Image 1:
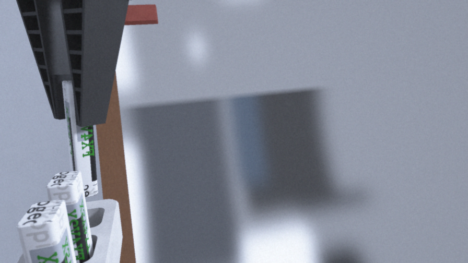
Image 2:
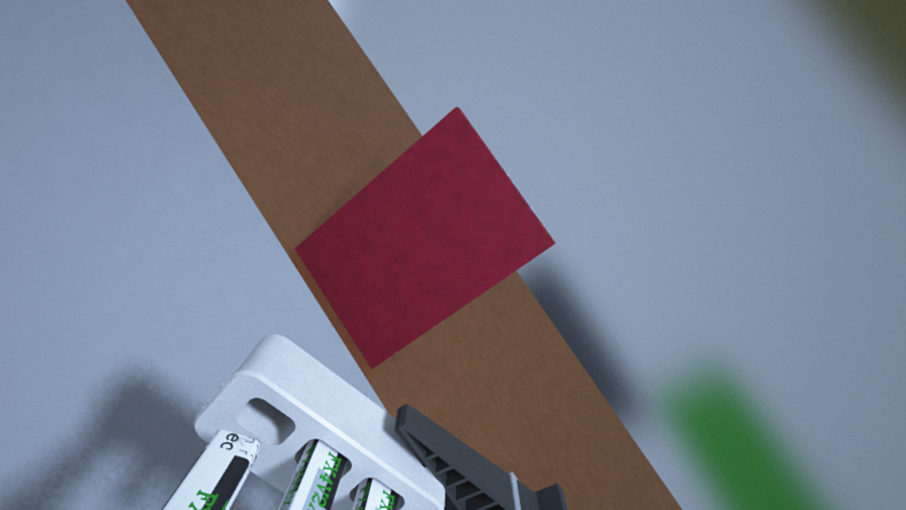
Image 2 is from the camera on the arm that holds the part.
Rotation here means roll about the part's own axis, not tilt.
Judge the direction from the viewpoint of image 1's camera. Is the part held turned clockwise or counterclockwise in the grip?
Clockwise

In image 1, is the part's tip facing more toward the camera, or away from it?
Away

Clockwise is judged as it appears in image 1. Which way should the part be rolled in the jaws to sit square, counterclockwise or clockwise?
Counterclockwise
